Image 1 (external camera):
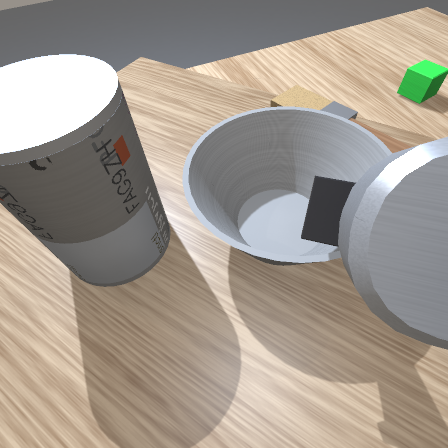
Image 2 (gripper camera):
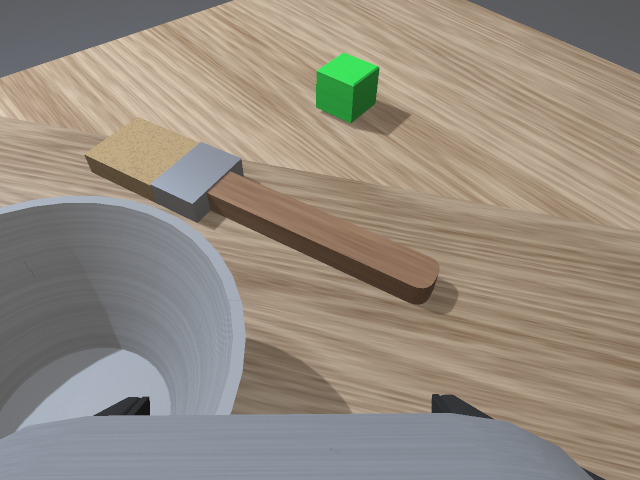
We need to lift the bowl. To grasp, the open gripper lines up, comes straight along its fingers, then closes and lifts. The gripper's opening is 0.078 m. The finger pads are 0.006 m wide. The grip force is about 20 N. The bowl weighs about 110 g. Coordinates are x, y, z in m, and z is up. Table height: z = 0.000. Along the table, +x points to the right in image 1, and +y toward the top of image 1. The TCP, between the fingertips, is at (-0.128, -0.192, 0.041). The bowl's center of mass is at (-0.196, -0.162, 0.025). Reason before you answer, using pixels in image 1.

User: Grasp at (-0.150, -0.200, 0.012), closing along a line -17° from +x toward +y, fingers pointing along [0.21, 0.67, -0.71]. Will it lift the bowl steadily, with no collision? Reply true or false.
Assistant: Open fingertips: (300, 247) and (436, 278)
Their height above the table: 0.012 m
Way in: a finger hits the bowl at (289, 261).
Answer: false
